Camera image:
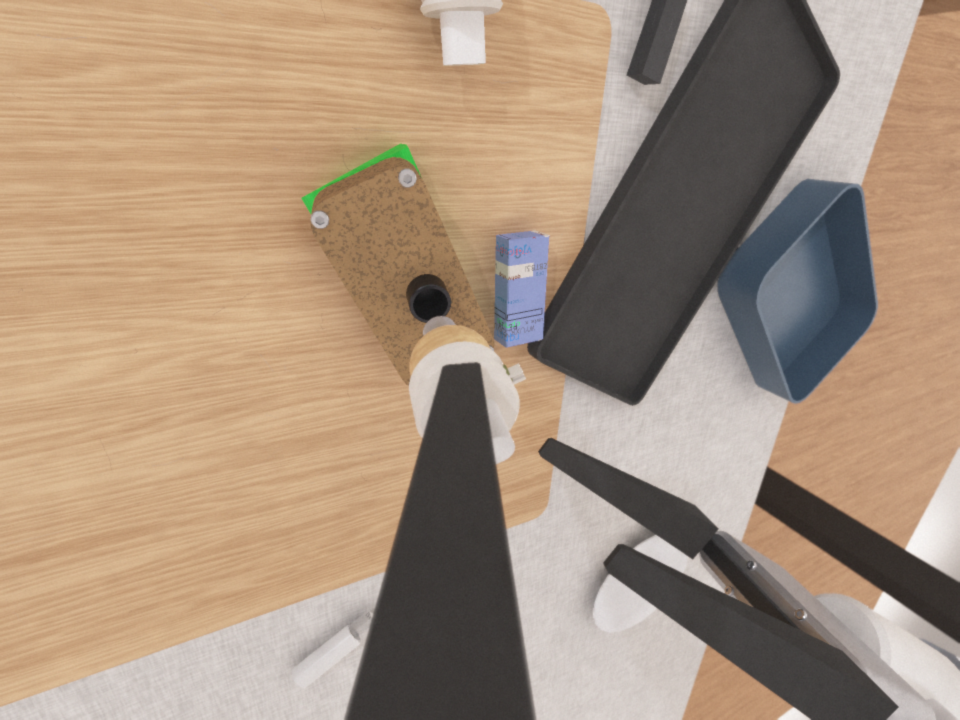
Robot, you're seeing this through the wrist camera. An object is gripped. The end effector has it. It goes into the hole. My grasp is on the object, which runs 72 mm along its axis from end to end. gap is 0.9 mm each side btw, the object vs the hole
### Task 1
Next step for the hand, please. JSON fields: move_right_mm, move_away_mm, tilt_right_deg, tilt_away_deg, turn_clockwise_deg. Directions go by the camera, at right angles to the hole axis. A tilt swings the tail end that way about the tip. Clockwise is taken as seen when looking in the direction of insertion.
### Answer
{"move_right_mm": 0.0, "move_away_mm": 0.0, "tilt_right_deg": 0, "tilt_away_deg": 0, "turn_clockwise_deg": 0}
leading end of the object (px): (439,330)
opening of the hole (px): (430,304)
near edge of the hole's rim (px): (425,289)
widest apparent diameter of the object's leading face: 32 px
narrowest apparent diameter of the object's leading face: 28 px
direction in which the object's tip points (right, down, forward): [-0.22, -0.52, 0.82]
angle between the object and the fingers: 12°
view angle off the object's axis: 30°
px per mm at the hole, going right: 2.4
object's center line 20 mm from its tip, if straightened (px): (448,357)
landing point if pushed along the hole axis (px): (430,304)
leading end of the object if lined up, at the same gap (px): (439,330)
